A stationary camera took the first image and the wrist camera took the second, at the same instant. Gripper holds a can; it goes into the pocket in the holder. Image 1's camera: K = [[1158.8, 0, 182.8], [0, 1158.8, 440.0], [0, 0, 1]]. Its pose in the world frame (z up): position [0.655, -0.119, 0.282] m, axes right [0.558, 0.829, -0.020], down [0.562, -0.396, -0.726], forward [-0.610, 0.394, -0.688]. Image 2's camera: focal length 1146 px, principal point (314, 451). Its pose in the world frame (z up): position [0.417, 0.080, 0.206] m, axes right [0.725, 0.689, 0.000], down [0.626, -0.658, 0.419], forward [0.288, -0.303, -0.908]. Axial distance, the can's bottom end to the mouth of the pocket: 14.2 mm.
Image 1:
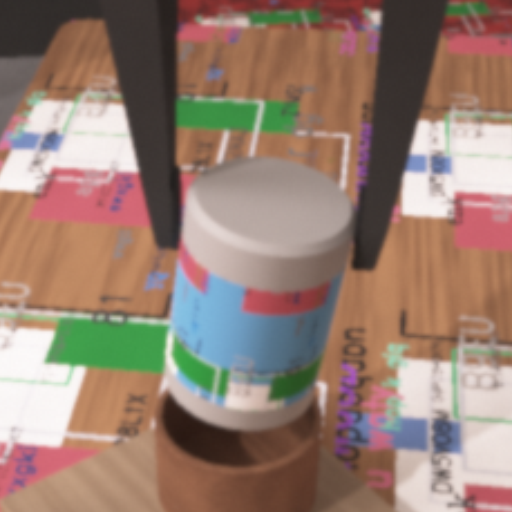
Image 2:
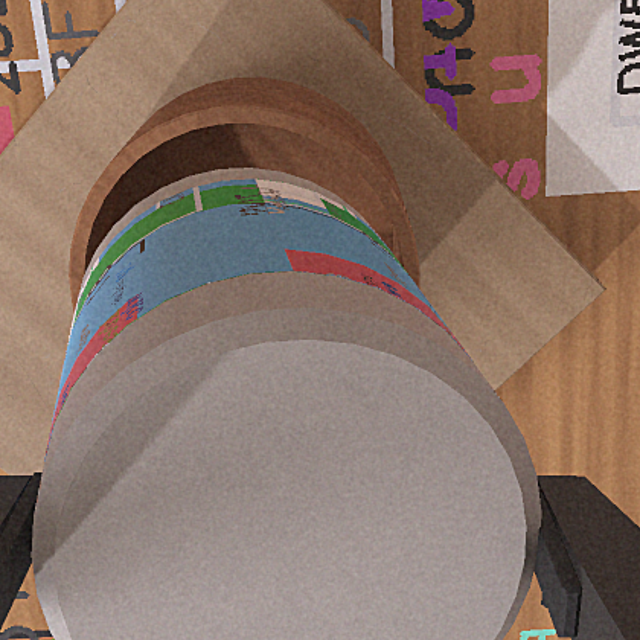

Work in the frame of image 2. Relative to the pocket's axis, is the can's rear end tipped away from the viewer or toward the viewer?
Toward

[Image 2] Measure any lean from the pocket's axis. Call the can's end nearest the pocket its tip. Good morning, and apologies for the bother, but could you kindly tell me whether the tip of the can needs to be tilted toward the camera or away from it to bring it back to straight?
Toward

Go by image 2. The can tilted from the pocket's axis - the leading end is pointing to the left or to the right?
Left

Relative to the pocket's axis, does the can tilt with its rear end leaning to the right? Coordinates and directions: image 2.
Yes

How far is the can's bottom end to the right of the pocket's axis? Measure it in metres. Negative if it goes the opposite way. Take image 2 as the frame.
0.0008

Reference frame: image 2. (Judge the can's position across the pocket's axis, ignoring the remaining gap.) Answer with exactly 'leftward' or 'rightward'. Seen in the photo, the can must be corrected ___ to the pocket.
leftward

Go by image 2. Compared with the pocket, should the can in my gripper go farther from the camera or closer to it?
It should go closer to the camera.

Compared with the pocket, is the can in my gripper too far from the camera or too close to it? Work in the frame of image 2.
It's too far from the camera.

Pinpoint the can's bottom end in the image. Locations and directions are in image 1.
(238, 382)

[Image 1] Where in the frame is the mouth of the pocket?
(238, 413)

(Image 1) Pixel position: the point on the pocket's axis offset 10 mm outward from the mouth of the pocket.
(238, 388)

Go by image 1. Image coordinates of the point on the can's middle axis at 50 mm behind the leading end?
(265, 242)

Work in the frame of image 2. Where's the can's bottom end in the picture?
(242, 331)

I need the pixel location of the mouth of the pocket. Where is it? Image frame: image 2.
(244, 287)

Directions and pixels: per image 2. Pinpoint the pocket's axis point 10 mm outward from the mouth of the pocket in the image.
(240, 308)

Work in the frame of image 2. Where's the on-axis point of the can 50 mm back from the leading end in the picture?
(279, 494)

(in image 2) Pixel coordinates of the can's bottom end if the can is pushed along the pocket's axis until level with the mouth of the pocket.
(248, 300)

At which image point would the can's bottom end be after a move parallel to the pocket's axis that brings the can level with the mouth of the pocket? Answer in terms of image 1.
(238, 417)
